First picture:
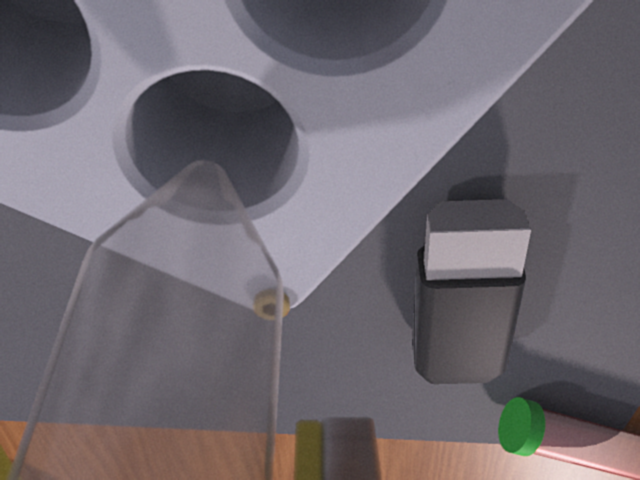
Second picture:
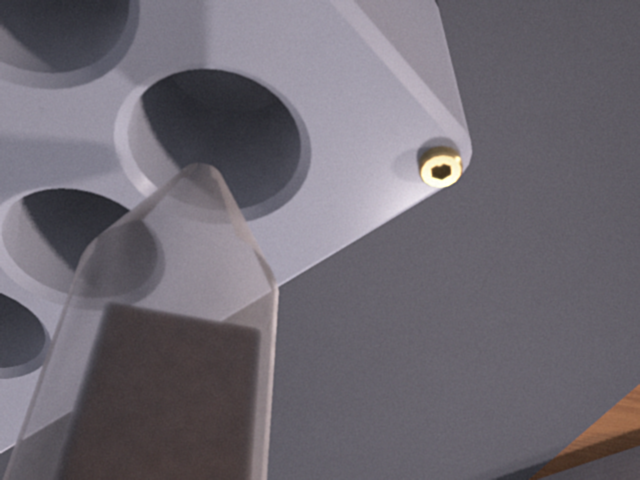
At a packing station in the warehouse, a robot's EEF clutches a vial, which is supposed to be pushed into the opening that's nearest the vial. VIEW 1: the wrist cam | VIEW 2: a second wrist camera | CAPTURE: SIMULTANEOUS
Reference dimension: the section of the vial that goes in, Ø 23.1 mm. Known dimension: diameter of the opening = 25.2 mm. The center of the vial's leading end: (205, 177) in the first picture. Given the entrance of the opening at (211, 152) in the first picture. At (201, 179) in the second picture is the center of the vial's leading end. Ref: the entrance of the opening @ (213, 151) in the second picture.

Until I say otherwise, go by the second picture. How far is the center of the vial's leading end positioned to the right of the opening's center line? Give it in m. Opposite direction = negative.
-0.0009
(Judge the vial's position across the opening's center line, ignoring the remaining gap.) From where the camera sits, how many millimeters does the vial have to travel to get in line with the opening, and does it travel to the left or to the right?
0.9 mm, to the right
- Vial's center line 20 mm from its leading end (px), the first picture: (184, 284)
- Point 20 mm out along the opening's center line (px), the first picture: (193, 248)
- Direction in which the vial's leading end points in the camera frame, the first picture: [0.00, -0.69, 0.72]
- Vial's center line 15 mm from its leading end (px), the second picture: (186, 256)
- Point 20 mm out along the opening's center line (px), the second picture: (195, 248)
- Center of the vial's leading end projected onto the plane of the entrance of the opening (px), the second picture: (207, 149)
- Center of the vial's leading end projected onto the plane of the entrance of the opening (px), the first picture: (211, 147)
